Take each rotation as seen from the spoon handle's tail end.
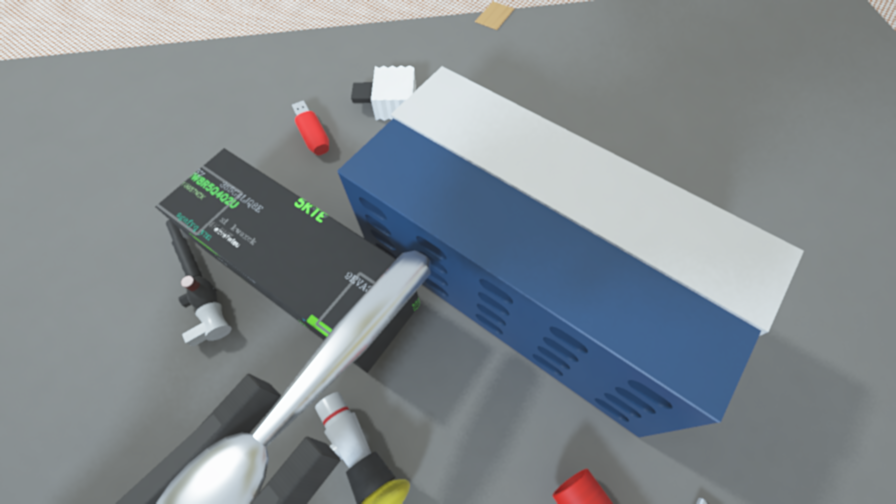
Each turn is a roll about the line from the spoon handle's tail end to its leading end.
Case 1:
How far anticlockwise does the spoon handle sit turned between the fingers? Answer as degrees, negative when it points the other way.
-5
